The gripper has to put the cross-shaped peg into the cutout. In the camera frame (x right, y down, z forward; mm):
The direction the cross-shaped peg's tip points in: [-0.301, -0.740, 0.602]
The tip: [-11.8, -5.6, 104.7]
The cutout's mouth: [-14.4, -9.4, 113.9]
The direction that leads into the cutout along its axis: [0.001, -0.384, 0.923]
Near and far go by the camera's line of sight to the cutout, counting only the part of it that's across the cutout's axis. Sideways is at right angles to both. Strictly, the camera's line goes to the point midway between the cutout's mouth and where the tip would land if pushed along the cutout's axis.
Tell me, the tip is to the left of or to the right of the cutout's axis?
Right
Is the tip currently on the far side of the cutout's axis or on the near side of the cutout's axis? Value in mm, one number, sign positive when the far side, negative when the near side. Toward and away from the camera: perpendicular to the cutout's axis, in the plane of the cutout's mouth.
-1.0
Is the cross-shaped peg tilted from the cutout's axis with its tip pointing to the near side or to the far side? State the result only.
Near side
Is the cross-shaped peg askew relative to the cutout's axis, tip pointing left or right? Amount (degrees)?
26° left
